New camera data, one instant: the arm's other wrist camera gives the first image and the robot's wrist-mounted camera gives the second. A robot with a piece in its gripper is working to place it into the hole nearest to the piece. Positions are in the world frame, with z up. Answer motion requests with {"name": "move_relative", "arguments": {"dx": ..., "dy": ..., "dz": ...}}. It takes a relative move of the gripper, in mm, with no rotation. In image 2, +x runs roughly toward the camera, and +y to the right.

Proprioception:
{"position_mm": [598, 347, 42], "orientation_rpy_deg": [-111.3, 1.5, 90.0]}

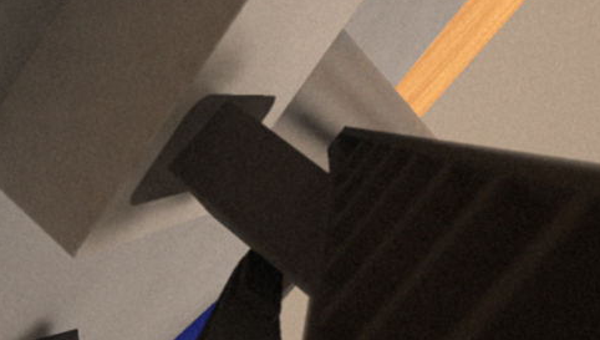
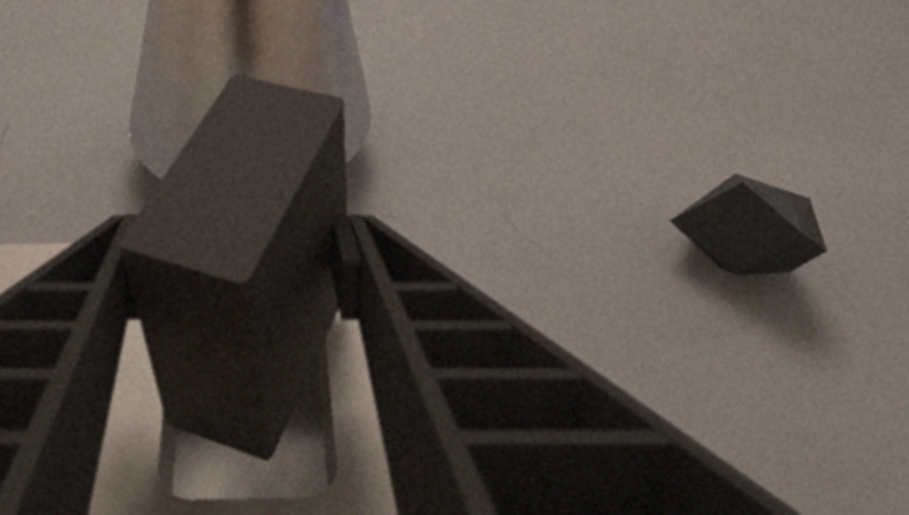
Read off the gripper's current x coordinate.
598 mm
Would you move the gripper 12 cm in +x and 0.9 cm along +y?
{"name": "move_relative", "arguments": {"dx": 120, "dy": 9, "dz": 0}}
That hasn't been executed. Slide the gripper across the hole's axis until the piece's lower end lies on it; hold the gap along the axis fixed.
{"name": "move_relative", "arguments": {"dx": 3, "dy": -2, "dz": 0}}
